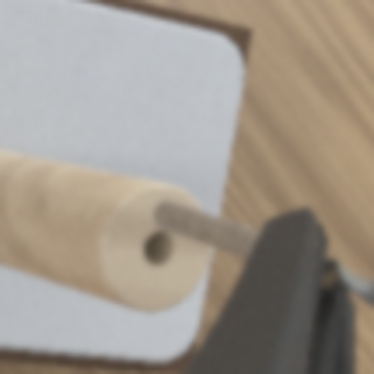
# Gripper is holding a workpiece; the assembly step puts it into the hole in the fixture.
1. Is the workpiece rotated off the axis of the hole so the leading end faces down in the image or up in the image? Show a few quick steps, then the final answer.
Leading end at (164,213)
30 mm back along its center line: (347,279)
If it were straight, that would be at (335,253)
The difference has a component of 22.0 px down in the image
At about 10.96 px/mm, that's 22.0 / 10.96 = 2.0 mm
Its rear end leans asin(2.0 / 30) = 4° that way, so its leading end points up in the image
Answer: Up

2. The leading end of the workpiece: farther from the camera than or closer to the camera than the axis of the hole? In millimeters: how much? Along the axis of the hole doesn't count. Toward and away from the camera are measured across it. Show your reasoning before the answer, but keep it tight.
Leading end at (164,213), hole at (158,248)
Gap along the axis ≈ 5.5 mm
Pushed straight in, it lands at (137,207)
Its miss has a component of 30.3 px closer to the camera
Scale that way ≈ 7.85 px/mm
Offset = 30.3 / 7.85 = 3.9 mm
Answer: Closer, 3.9 mm

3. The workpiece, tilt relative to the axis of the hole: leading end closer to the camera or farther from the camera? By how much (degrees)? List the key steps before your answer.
If it were straight, the workpiece would be seen about 32° from end-on
It's seen about 36° from end-on
Its rear end leans 36 - 32 = 4° farther from the camera, so its leading end points closer to the camera
Answer: Closer, 4°
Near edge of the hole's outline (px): (143,245)
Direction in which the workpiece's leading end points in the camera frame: [-0.64, -0.17, 0.75]
